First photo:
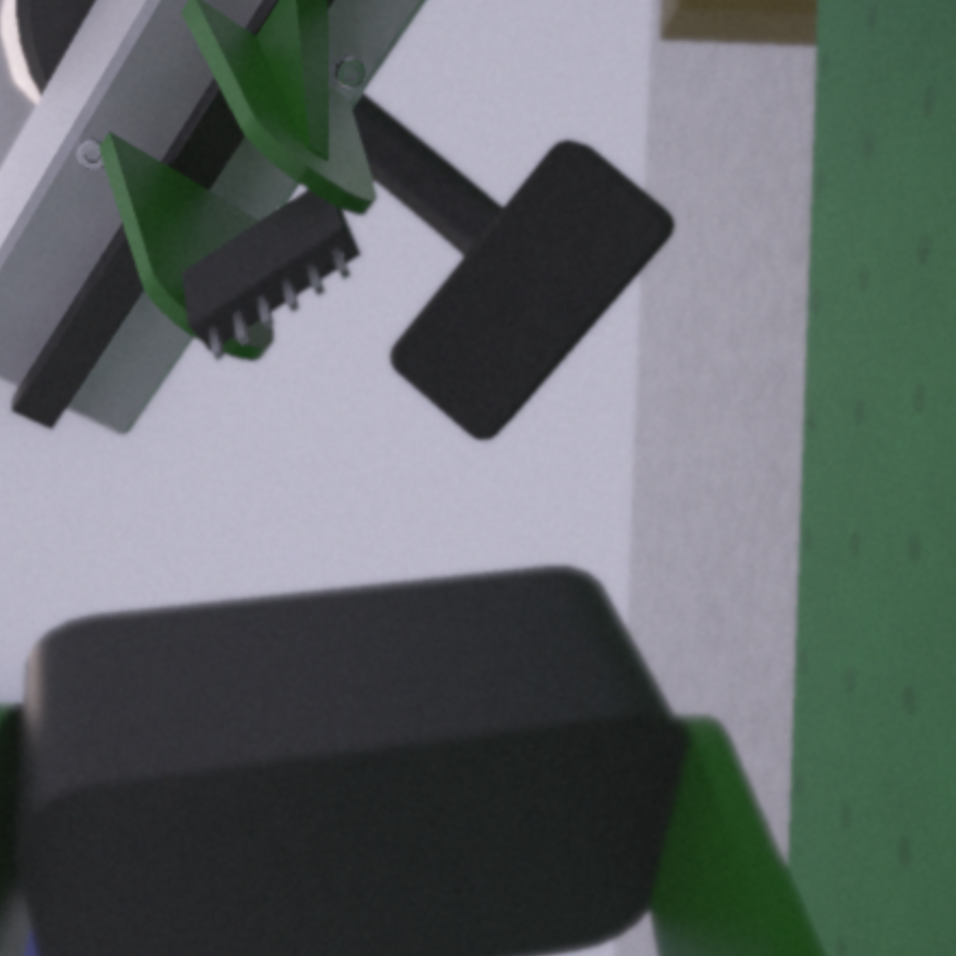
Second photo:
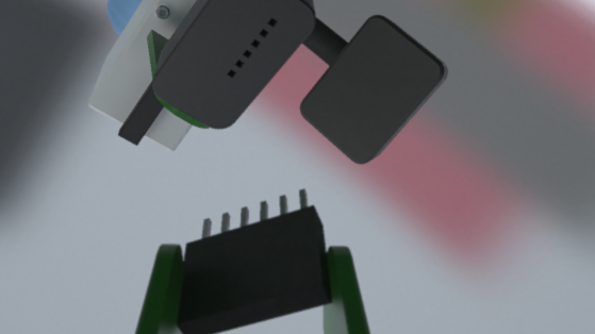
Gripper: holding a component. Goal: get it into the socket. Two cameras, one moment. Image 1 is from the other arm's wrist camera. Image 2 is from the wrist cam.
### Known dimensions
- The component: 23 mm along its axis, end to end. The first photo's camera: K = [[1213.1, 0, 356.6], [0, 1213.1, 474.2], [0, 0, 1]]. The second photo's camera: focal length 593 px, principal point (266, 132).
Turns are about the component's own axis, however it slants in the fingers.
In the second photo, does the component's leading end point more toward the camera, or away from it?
Away

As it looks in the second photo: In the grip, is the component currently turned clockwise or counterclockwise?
Counterclockwise
